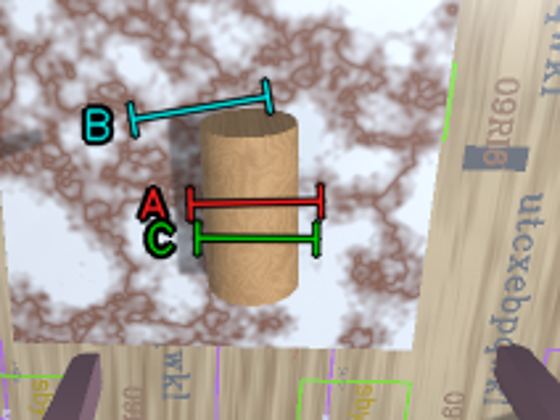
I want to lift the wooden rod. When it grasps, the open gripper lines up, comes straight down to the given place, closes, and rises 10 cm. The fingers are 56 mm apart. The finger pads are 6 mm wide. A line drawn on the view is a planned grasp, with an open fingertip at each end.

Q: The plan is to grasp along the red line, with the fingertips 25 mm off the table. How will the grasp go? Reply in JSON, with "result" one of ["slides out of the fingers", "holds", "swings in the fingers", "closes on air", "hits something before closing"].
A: {"result": "holds"}
